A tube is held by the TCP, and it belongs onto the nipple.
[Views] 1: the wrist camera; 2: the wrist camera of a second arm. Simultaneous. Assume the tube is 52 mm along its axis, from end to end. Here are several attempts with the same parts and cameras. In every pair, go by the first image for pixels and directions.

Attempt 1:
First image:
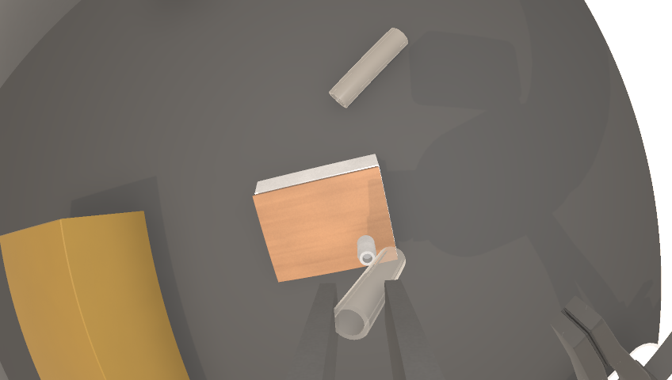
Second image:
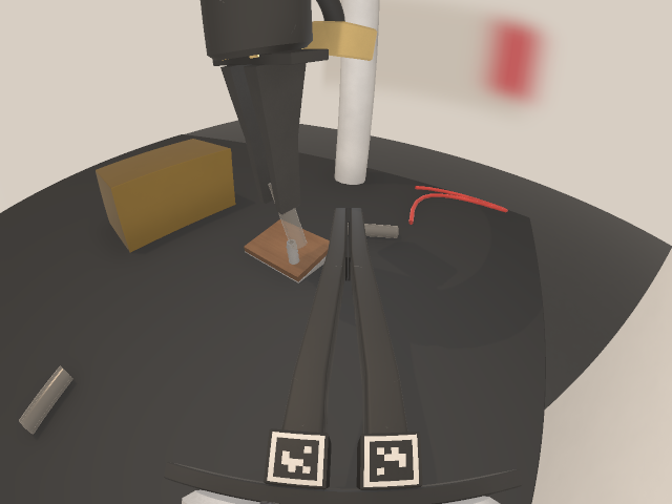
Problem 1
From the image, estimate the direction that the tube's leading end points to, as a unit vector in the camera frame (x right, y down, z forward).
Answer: [0.40, -0.16, 0.90]
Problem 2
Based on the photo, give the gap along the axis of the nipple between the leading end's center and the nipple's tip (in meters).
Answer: 0.0031

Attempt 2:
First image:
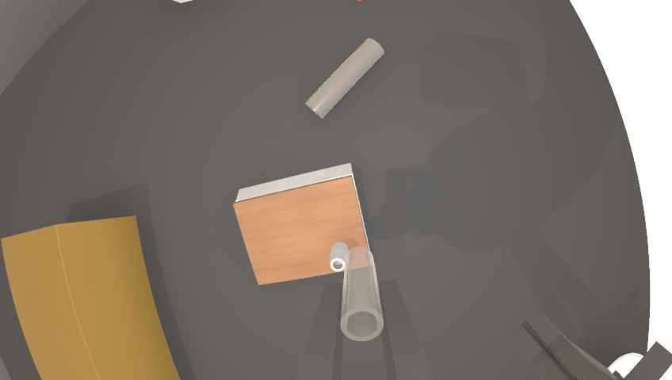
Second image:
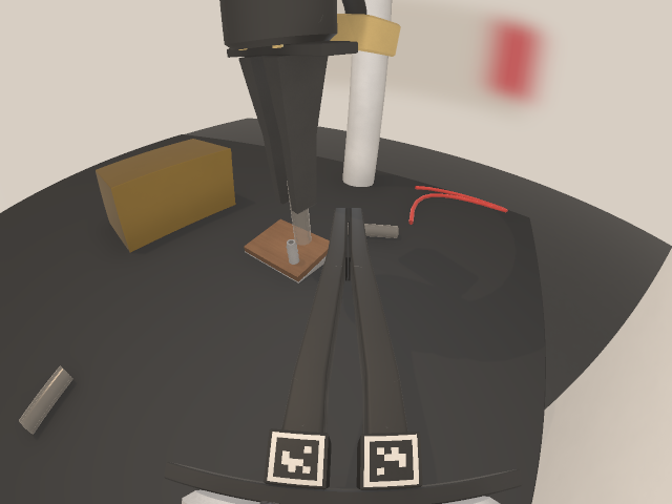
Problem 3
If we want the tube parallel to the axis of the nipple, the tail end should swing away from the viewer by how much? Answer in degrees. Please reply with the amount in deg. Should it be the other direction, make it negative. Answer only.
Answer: 0
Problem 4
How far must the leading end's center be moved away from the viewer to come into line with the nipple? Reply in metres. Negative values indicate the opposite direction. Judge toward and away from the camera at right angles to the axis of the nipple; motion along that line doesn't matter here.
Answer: 0.0058
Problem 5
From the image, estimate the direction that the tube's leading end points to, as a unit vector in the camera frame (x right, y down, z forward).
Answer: [0.05, -0.16, 0.99]
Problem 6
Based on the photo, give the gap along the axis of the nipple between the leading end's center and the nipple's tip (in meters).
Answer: 0.0053

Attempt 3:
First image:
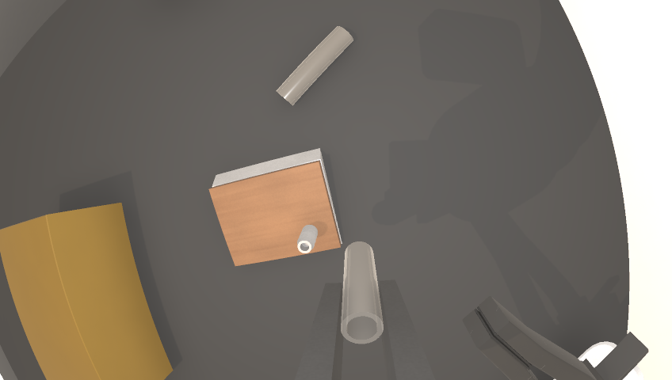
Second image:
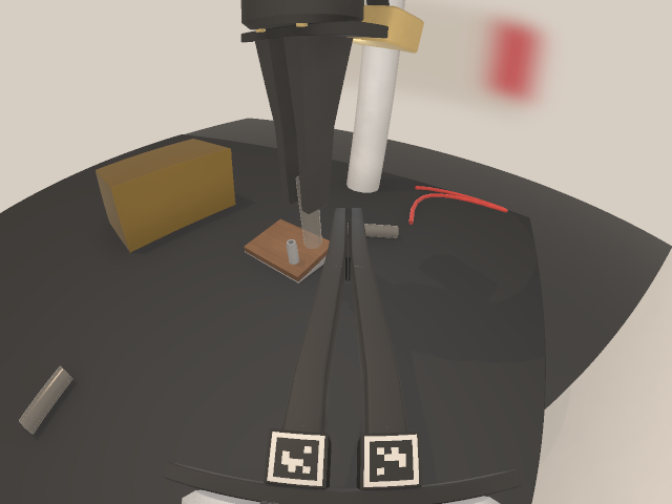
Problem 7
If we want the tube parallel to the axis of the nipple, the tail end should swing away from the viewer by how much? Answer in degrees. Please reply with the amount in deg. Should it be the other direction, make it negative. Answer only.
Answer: 0
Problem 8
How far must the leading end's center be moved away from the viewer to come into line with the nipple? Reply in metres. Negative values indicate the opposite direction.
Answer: 0.0071
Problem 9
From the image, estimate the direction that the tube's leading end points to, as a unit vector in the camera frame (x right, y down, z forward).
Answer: [0.05, -0.24, 0.97]
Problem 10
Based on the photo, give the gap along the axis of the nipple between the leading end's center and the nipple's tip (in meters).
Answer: 0.0138

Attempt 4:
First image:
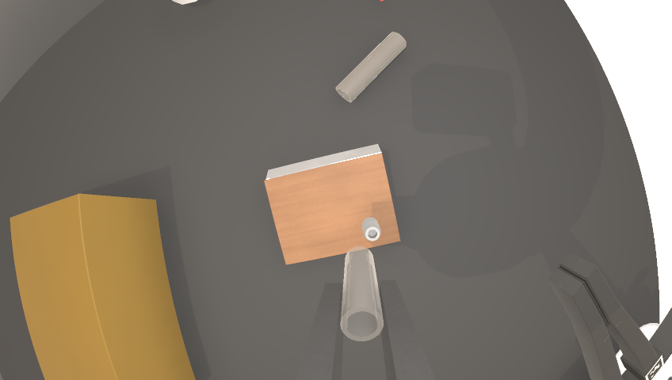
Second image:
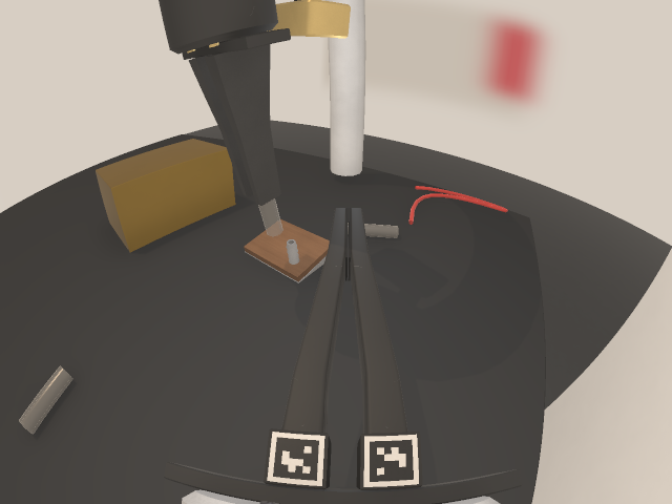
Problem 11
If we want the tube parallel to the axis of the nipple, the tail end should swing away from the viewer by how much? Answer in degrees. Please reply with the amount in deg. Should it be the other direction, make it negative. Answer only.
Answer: -4
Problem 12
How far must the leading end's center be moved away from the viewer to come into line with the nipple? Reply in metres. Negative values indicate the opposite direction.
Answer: -0.0077
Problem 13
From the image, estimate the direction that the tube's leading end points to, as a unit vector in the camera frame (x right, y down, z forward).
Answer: [0.05, -0.16, 0.99]
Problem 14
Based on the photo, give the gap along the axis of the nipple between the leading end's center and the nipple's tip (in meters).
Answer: 0.0123

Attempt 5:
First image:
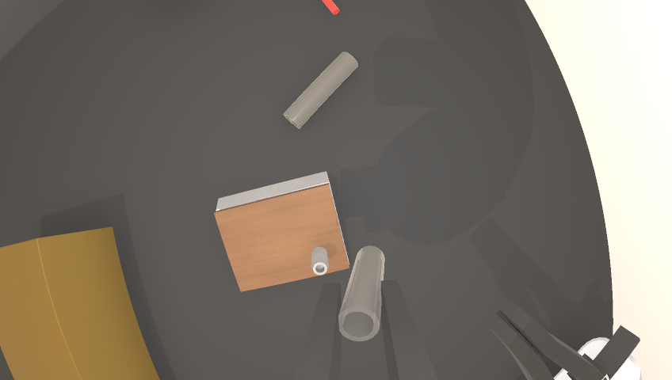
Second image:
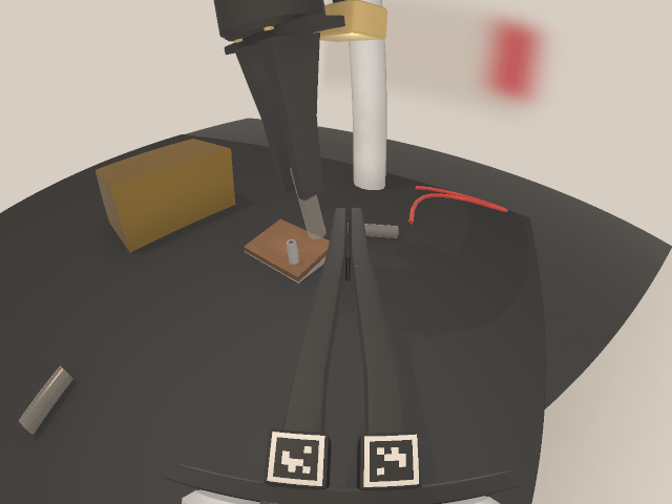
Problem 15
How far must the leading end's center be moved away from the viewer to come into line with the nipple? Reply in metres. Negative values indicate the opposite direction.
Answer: 0.0051
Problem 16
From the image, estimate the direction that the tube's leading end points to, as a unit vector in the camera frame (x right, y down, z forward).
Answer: [0.17, -0.17, 0.97]
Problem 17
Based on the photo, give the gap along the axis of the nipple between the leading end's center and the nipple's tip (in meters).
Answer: 0.0148
